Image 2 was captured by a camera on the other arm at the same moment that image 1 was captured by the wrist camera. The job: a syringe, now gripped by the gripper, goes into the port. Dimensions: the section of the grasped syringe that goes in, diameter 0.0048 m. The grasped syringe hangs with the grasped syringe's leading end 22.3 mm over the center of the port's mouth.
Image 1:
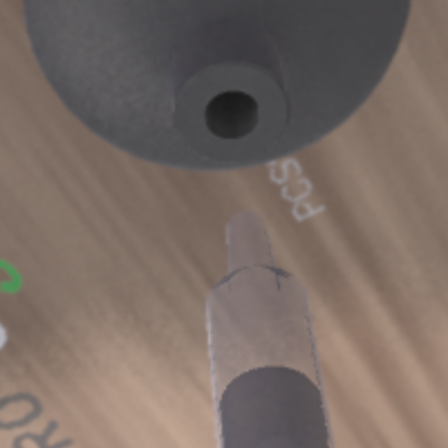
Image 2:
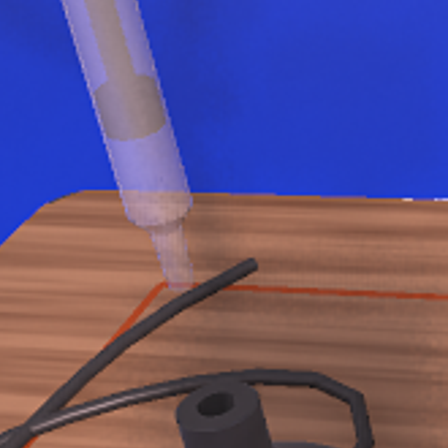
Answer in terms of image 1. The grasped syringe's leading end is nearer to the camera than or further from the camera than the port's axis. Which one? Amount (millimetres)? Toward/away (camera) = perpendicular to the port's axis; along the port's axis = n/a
0.0 mm

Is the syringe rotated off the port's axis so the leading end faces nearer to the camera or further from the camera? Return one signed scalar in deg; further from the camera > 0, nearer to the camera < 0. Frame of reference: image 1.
0
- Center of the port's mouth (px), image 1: (231, 115)
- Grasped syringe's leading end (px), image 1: (246, 226)
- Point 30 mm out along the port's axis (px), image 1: (252, 272)
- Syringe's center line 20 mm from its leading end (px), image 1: (263, 354)
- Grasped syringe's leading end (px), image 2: (182, 284)
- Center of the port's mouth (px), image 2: (216, 404)
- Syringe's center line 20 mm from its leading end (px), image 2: (147, 167)
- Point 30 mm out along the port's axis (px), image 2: (169, 240)
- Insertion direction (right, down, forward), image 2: [0.11, 0.83, 0.55]
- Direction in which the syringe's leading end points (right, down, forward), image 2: [0.11, 0.83, 0.55]
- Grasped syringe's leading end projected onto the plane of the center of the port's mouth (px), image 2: (216, 404)
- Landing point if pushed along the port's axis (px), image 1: (231, 115)
